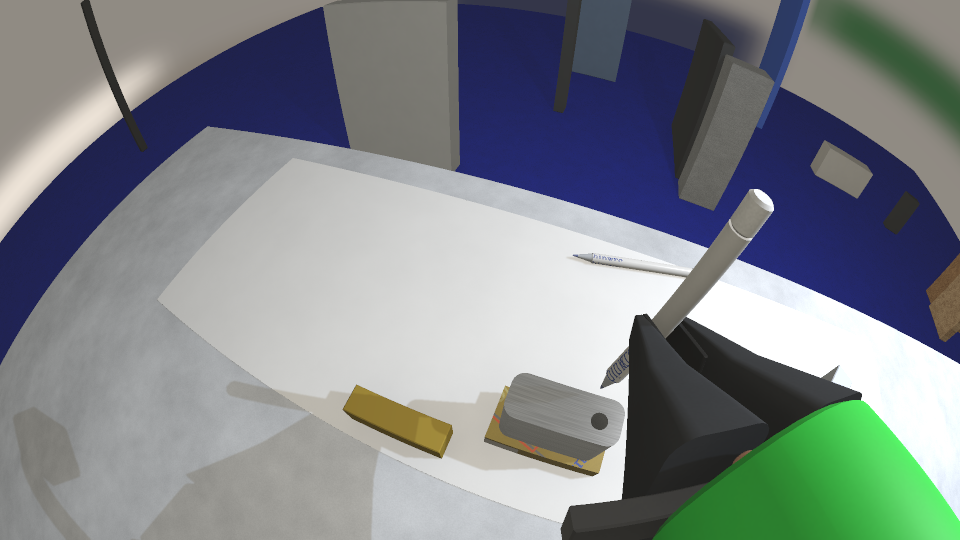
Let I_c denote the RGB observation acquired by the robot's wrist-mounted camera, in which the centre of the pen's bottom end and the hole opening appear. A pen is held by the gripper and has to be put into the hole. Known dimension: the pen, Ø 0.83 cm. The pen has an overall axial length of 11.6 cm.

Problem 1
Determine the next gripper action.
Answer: Swing the pen's tail end 6 deg to the left, pivoting on its leading end. Shift the pen 14.1 mm toward the bottom of the picture. Then guide it straight in.
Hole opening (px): (599, 421)
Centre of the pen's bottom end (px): (600, 388)
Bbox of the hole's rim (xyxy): [590, 412, 608, 429]
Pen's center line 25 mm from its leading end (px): (624, 365)
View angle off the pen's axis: 33 deg
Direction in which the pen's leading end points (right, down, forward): [-0.12, 0.63, 0.77]
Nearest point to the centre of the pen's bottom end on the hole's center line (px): (604, 416)
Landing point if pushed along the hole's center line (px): (595, 394)
